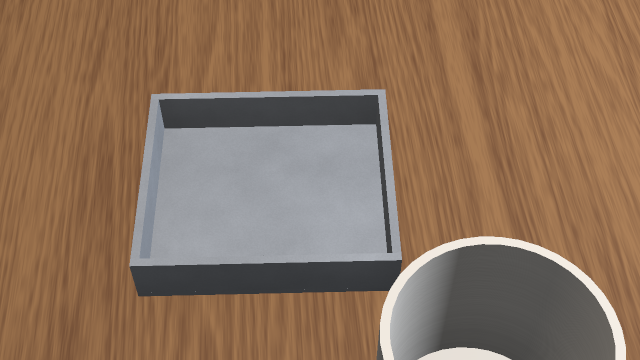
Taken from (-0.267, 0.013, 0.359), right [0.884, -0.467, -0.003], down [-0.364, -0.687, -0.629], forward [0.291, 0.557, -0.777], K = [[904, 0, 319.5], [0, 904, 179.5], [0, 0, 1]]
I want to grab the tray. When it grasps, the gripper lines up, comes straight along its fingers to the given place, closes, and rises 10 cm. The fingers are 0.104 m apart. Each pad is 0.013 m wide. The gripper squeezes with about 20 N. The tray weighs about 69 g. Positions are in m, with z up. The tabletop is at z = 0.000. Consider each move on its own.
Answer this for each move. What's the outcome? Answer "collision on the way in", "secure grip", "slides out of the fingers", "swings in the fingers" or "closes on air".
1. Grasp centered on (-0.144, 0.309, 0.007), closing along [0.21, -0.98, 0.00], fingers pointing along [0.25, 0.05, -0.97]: secure grip
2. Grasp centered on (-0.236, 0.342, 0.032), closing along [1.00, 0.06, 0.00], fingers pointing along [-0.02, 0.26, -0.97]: closes on air
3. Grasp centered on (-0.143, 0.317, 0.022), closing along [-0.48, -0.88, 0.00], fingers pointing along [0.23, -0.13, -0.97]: secure grip
